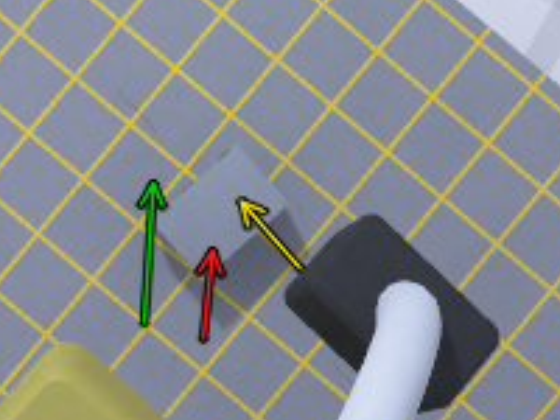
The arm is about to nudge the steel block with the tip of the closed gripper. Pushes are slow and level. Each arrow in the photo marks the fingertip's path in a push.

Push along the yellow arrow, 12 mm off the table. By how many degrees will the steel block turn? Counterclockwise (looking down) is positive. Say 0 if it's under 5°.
25
